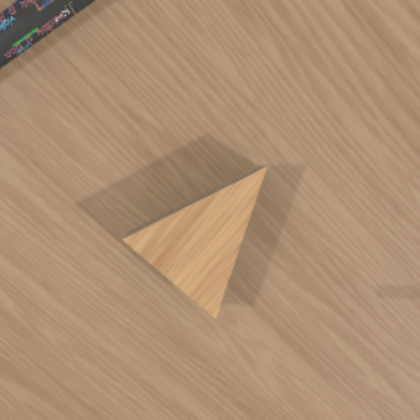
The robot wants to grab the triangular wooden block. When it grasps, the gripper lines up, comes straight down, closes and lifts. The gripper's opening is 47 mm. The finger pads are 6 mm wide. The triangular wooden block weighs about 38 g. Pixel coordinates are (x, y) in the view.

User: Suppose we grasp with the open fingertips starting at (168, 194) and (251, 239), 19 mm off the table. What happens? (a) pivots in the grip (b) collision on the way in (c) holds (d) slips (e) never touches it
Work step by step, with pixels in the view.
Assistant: Way in: clear.
The fingers overlap it by 11 mm from their tips.
Width at the pads: 32 mm
Once gripped, the pads press on it about 25° from head-on.
Weight: about 38 g
Center of mass: (199, 240), 13 mm horizontally from the middle of where it's gripped
The pads can hold that.
Answer: c
